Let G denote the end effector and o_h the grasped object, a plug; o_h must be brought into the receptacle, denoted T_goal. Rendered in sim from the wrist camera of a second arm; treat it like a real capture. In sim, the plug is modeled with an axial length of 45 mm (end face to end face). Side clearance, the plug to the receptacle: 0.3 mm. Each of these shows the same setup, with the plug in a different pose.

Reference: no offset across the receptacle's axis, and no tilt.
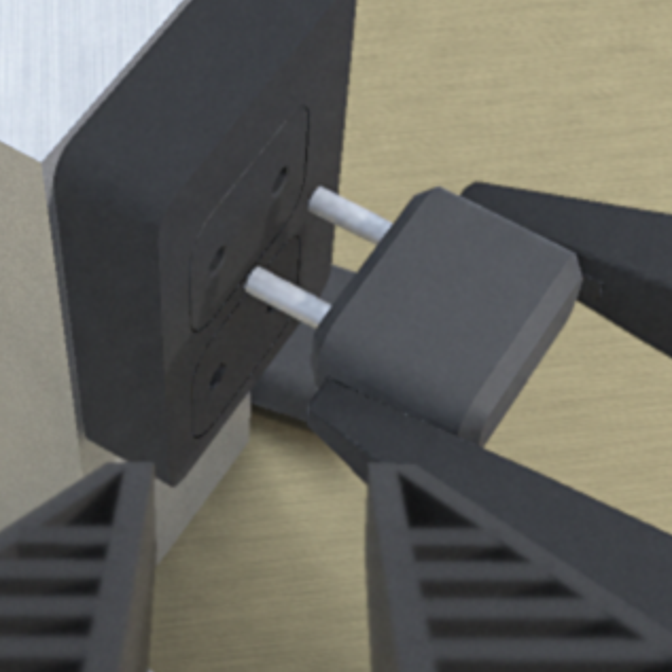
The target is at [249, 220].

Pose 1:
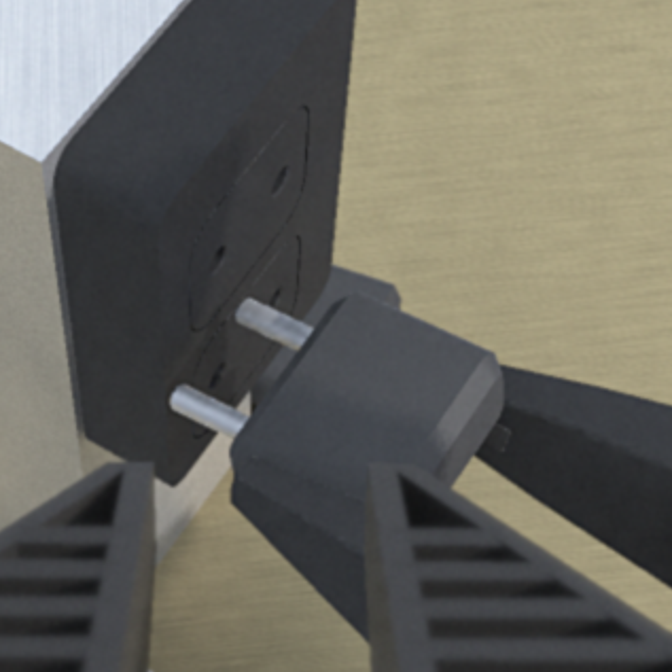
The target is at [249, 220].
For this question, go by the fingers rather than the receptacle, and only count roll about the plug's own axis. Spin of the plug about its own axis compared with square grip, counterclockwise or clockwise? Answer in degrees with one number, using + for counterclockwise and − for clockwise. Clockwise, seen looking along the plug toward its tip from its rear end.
29
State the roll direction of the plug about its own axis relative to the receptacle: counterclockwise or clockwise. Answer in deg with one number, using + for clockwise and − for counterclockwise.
-4
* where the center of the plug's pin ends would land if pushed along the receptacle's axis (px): [188, 340]

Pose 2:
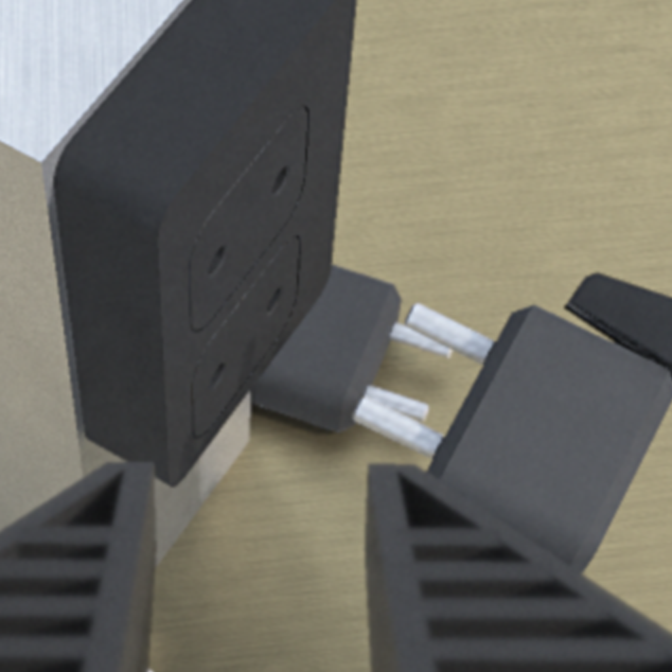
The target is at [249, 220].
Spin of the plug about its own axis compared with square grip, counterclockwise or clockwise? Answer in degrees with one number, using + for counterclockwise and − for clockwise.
-16
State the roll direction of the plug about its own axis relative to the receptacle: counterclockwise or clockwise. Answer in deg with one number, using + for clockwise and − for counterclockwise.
-9
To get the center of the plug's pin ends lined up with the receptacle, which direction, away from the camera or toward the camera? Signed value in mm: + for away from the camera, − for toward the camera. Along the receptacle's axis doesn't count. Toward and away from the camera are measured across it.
-14.1
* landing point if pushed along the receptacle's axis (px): [245, 286]

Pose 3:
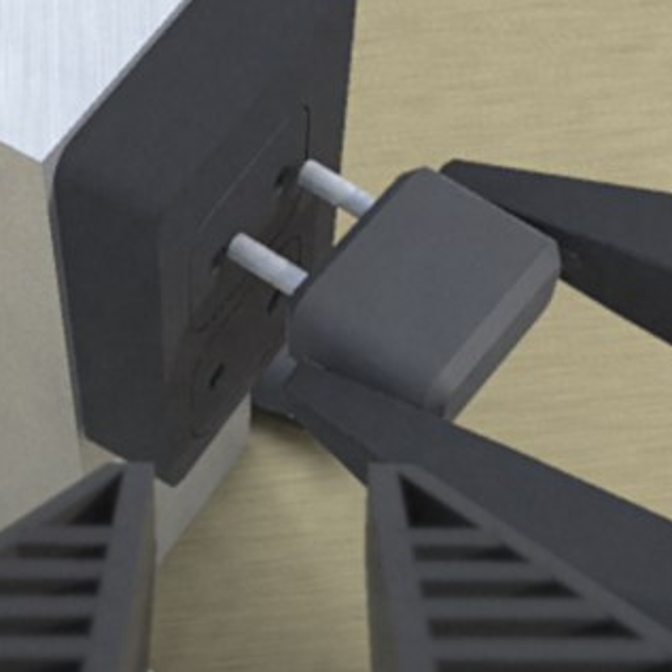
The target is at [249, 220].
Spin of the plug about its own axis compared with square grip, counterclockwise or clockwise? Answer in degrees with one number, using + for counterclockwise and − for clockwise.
0
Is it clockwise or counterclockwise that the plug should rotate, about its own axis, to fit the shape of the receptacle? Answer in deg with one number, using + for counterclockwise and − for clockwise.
1
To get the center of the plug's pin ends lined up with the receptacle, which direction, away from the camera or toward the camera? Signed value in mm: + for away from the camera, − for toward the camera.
-2.1
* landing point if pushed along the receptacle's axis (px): [262, 203]

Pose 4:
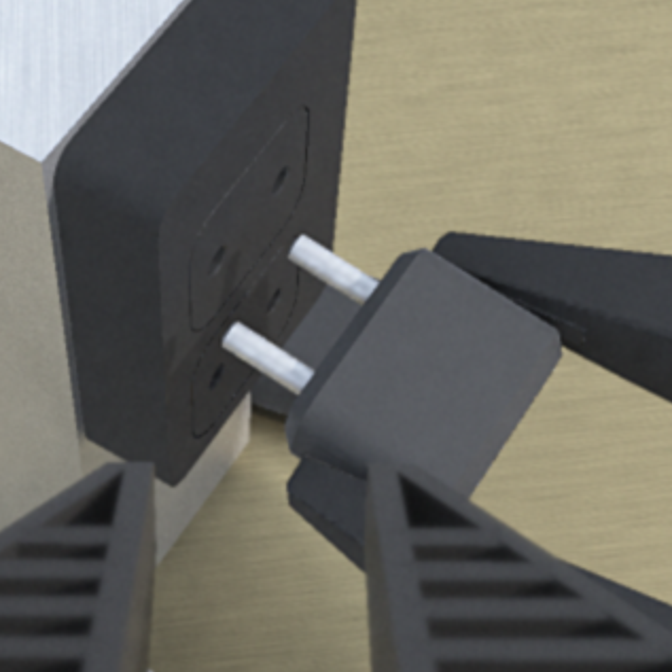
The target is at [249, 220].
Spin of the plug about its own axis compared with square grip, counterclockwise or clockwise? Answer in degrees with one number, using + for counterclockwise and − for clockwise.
0
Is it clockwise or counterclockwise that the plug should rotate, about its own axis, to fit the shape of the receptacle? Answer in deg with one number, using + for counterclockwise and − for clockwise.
-3
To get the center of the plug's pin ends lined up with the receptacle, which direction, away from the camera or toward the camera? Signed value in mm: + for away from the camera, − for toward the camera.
7.9
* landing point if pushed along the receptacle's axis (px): [211, 262]

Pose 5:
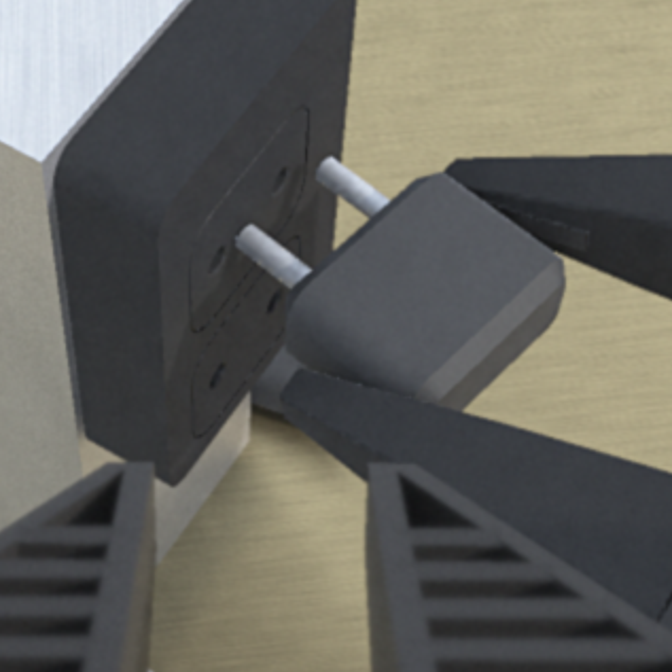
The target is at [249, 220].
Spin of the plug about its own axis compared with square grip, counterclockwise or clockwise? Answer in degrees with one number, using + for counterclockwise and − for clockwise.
0
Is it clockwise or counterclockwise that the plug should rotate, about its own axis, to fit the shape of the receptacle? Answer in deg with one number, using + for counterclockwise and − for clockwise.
0
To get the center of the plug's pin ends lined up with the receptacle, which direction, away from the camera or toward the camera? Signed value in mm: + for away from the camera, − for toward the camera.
-3.7
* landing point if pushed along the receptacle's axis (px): [271, 194]

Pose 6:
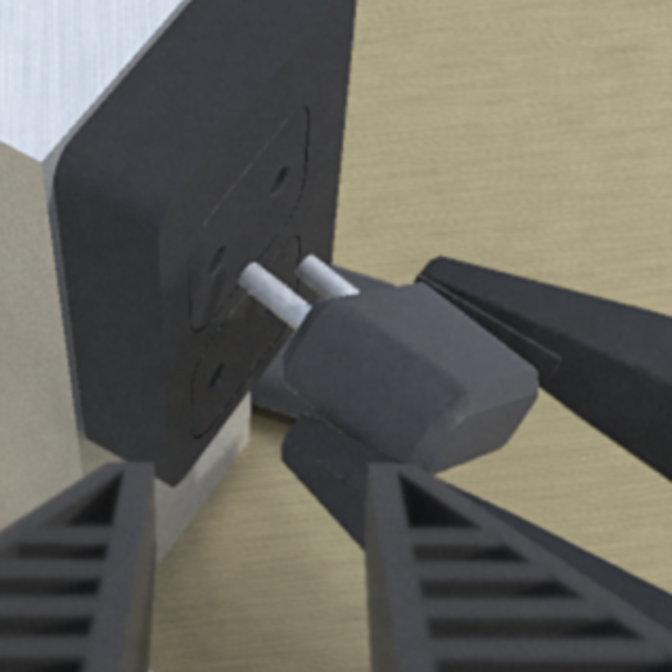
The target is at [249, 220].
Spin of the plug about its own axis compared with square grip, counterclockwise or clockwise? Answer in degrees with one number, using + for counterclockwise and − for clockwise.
-25
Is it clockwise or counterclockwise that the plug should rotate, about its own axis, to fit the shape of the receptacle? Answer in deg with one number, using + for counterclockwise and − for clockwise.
40
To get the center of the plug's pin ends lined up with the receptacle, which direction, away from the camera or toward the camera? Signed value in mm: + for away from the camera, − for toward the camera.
-6.7
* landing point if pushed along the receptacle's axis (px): [247, 253]

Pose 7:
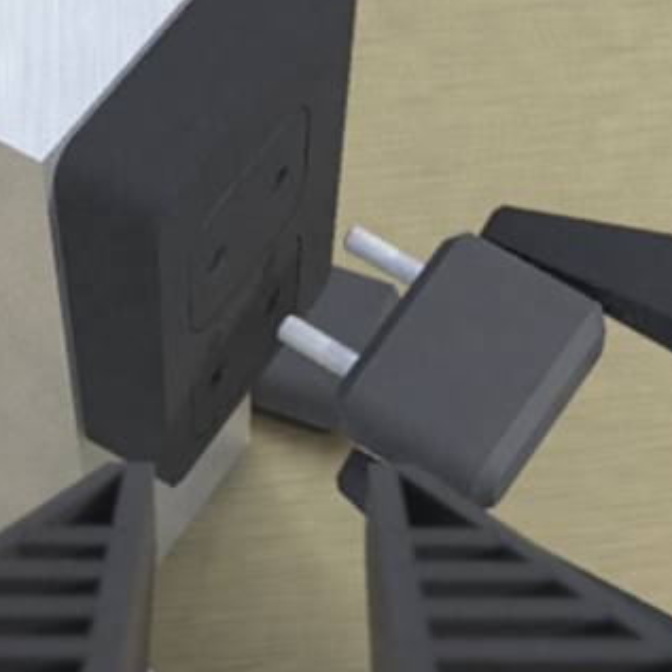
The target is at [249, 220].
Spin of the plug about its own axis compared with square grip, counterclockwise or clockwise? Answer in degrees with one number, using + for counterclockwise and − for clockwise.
-7
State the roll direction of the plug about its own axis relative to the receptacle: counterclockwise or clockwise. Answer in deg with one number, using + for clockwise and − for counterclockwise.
-12
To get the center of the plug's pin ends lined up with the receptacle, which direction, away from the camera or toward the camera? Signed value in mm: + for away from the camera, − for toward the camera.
-9.1
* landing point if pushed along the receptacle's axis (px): [254, 248]
